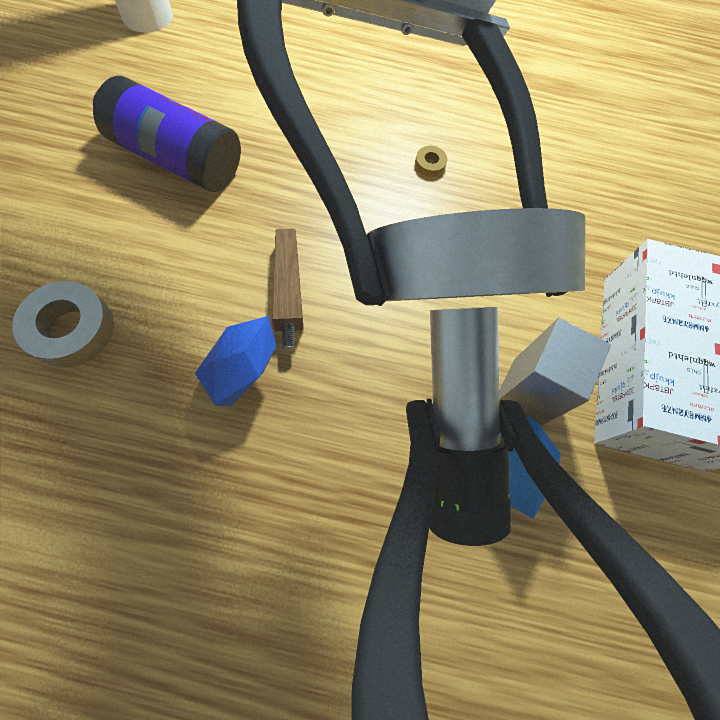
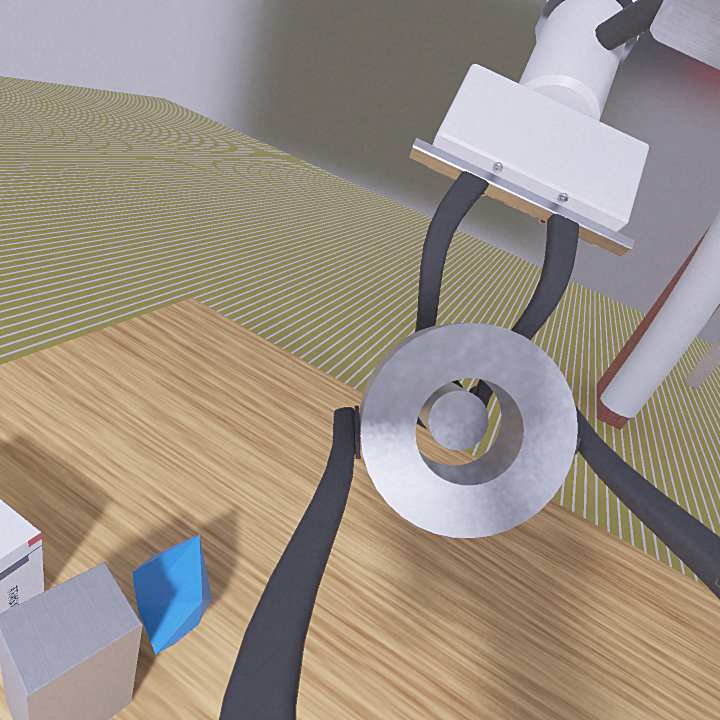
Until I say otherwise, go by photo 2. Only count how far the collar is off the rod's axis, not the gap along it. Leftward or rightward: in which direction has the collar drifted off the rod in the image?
Leftward
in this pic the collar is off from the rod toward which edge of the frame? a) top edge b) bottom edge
a
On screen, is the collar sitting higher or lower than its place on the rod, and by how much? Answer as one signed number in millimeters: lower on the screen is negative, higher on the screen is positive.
+1 mm
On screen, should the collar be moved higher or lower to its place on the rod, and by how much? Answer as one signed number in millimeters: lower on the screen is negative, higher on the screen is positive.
-1 mm
